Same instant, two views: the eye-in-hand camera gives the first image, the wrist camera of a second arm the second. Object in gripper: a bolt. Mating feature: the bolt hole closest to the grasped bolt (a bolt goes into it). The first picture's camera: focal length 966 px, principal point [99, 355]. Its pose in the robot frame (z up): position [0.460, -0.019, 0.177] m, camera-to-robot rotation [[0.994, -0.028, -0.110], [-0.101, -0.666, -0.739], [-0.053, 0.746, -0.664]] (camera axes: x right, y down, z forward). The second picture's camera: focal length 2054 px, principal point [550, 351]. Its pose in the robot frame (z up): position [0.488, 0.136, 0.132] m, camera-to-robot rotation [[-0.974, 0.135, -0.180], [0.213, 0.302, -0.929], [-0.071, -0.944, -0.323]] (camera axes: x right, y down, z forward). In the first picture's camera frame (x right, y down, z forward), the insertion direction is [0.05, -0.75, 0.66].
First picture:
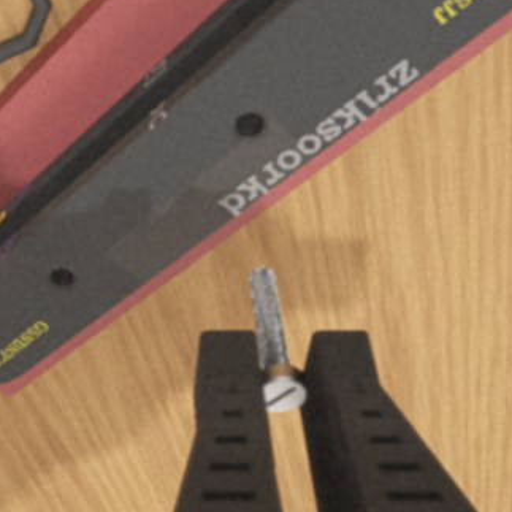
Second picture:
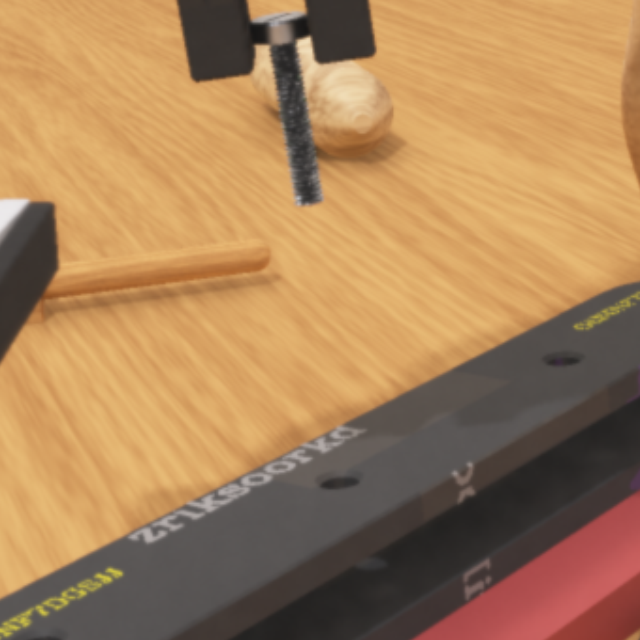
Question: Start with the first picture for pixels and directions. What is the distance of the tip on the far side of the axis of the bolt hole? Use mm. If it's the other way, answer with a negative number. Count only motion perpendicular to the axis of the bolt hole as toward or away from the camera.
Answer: 0.1

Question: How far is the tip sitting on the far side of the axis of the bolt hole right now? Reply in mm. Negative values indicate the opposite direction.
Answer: 0.1

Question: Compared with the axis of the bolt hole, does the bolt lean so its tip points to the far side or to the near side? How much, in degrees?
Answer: near side, 1°

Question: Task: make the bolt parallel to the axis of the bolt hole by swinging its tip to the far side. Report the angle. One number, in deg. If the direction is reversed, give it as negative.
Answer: 1

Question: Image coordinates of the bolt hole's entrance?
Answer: [249, 127]

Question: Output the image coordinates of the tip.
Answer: [261, 275]

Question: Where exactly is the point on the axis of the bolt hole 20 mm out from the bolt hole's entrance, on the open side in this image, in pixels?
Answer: [255, 197]

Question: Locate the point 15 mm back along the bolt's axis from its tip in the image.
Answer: [272, 347]

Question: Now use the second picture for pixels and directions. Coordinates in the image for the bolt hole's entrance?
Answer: [339, 479]

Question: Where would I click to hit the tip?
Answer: [309, 202]

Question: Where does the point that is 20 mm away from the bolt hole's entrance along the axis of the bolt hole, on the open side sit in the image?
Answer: [323, 339]

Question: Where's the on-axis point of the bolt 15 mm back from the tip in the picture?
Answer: [290, 89]

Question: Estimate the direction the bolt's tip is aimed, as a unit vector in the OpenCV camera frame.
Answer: [0.12, 0.94, 0.32]

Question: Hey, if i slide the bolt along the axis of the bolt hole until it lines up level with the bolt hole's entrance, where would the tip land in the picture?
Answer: [340, 478]

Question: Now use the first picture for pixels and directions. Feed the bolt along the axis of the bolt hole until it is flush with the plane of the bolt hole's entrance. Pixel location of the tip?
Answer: [248, 128]
